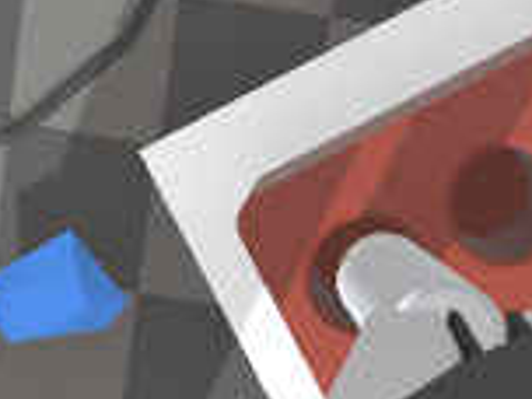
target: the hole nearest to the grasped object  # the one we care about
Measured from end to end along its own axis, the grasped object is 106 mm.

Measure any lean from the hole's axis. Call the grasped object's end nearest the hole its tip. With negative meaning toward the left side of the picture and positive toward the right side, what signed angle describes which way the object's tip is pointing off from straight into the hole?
-4°
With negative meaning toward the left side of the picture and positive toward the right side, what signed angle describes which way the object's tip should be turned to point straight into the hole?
+4°
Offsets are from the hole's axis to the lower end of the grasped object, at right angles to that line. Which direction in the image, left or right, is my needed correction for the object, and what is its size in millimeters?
Left, 2.6 mm
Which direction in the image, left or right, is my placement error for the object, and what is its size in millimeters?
Right, 2.6 mm
